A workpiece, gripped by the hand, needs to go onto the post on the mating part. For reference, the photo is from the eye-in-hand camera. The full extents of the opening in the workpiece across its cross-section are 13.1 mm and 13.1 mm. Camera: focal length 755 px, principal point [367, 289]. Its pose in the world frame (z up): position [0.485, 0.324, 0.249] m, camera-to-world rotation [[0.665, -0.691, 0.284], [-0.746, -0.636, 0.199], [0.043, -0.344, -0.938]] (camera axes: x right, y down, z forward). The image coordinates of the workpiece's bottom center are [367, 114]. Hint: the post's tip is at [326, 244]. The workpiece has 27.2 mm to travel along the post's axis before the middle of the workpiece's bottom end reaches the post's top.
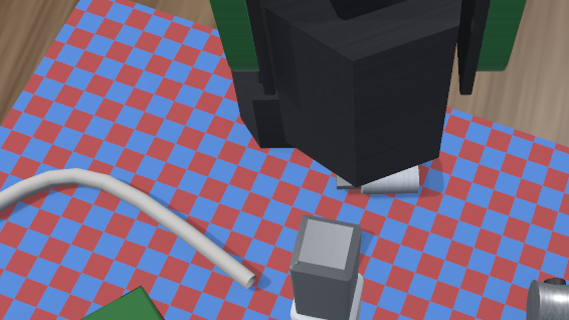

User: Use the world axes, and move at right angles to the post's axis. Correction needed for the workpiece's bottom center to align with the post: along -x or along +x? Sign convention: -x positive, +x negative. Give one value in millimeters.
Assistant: 14.4
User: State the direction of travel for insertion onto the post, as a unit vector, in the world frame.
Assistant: [0.00, 0.00, -1.00]
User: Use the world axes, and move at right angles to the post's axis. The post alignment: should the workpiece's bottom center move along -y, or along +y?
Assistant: -y
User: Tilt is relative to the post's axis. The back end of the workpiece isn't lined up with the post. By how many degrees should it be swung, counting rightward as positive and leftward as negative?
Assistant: +3°
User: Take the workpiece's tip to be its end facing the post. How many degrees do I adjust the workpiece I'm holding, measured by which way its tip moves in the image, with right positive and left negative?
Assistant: -3°
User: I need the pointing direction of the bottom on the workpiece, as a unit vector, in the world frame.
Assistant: [-0.01, -0.07, -1.00]
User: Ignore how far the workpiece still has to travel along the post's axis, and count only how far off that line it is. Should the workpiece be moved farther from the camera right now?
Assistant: No
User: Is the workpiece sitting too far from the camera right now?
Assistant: Yes
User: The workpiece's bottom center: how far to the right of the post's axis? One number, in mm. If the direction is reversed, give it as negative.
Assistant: 7.0
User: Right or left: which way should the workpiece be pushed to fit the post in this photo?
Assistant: It should be pushed to the left.
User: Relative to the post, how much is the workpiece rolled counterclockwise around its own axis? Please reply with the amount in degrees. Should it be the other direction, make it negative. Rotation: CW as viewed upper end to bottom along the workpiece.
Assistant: 34
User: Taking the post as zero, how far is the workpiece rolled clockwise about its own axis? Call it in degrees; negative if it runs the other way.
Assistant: -34
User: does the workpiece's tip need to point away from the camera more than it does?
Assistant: yes
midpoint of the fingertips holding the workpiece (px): [367, 46]
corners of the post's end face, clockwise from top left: [306, 215], [356, 225], [346, 272], [294, 262]
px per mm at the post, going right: 5.0
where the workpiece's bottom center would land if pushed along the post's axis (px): [361, 187]
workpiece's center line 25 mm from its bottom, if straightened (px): [374, 15]
